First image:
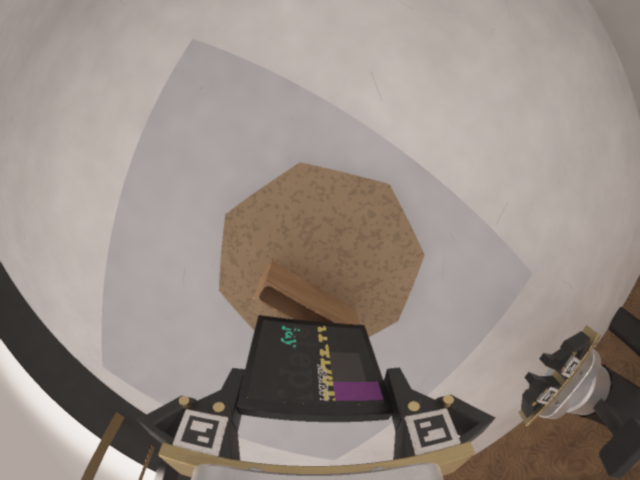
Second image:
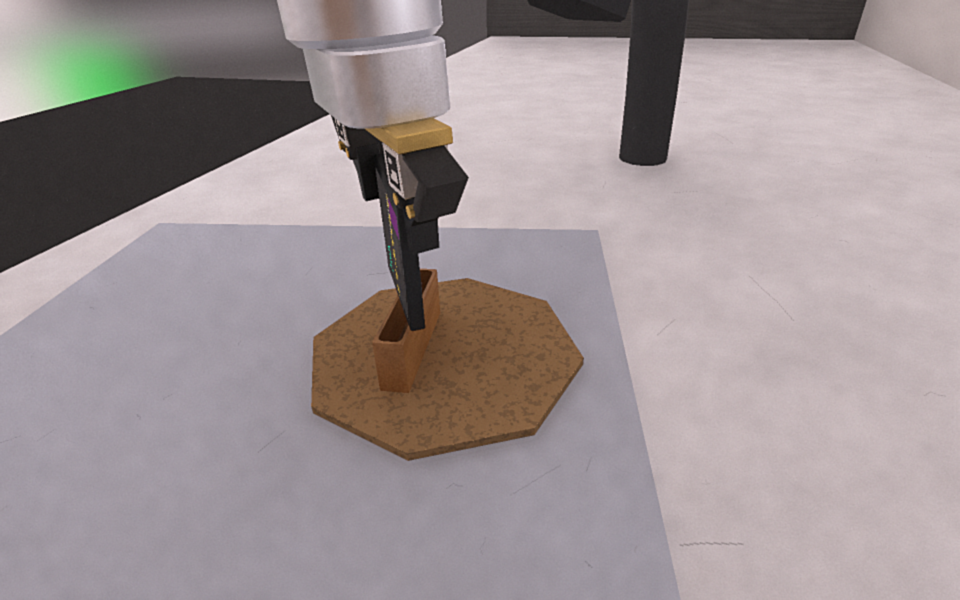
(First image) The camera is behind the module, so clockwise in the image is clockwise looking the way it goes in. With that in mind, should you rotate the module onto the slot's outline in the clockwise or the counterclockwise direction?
Rotate it in the clockwise direction.
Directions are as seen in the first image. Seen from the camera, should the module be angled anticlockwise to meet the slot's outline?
No
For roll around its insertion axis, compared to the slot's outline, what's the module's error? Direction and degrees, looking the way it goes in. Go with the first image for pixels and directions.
Counterclockwise 26°
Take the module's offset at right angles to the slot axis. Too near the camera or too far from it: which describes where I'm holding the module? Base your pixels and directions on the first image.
Too far from it.
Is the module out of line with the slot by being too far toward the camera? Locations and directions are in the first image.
No
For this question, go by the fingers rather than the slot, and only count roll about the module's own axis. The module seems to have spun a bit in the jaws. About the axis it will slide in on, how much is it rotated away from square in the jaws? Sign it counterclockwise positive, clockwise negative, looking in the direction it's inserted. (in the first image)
-9°
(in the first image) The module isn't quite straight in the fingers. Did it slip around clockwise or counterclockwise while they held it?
It slipped around clockwise, 9 degrees.
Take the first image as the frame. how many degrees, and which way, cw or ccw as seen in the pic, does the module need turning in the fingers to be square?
9° ccw
